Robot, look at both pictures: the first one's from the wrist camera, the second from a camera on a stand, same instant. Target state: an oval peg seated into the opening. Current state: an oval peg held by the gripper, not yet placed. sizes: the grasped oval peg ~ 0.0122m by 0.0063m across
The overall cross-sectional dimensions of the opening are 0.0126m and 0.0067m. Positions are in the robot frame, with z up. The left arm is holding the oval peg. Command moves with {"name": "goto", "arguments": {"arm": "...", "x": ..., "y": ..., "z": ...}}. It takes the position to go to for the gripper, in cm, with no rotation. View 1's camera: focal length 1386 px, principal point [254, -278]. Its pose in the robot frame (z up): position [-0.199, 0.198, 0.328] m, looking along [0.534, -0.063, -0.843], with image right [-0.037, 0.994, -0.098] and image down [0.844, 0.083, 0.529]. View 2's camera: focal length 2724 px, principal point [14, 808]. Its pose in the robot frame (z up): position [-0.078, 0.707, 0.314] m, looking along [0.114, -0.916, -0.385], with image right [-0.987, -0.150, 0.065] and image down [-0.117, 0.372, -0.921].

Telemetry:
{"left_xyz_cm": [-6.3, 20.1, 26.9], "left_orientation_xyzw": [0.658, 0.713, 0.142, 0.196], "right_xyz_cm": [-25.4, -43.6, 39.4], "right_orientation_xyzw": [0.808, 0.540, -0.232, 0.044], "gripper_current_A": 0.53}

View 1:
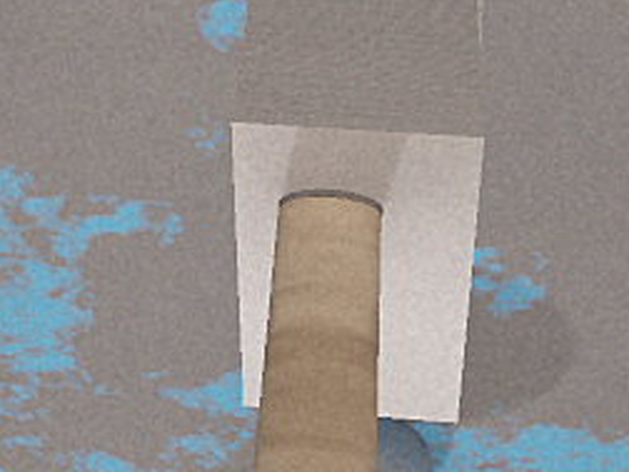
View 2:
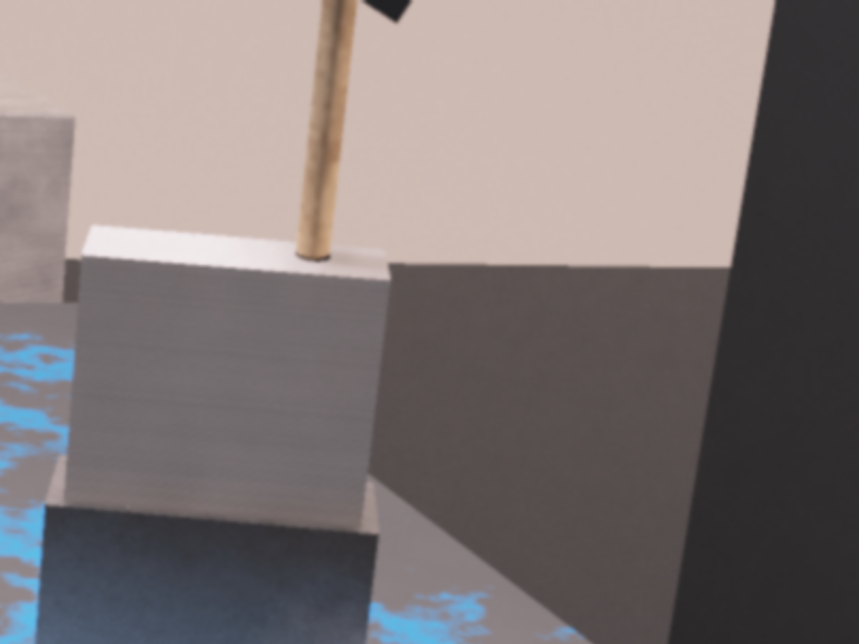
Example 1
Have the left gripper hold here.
{"name": "goto", "arguments": {"arm": "left", "x": -6.3, "y": 20.1, "z": 26.9}}

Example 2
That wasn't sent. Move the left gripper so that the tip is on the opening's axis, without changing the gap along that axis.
{"name": "goto", "arguments": {"arm": "left", "x": -6.3, "y": 20.1, "z": 26.9}}

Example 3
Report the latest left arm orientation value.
[0.658, 0.713, 0.142, 0.196]
